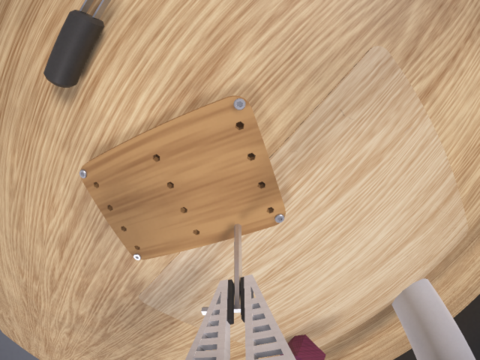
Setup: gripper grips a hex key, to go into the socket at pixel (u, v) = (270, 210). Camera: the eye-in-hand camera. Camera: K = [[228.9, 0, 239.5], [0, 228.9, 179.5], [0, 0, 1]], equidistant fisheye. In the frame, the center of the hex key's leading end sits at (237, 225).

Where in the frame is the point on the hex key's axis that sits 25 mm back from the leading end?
(237, 258)

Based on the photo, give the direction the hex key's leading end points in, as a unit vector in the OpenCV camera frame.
[-0.01, -0.63, 0.78]

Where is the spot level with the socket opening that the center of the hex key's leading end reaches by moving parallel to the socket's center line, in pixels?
(237, 220)

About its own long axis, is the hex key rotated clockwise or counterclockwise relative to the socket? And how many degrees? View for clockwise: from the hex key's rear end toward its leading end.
Unclear from this view: probably between 36° clockwise and 2° counterclockwise. I'd look again from closer, or from another side.

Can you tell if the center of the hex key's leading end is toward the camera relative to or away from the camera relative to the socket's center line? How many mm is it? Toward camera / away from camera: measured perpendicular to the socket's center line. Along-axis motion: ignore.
5.3 mm away

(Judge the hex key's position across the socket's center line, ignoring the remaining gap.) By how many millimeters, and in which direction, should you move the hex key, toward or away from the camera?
5.3 mm toward the camera

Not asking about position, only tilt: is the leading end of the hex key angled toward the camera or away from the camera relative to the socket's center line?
toward

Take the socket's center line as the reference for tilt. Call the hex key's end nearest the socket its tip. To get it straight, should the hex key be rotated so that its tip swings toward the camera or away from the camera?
Away from the camera

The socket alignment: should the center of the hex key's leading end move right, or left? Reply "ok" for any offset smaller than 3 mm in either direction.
right

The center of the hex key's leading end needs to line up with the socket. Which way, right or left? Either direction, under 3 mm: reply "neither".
right

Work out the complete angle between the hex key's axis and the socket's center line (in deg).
14
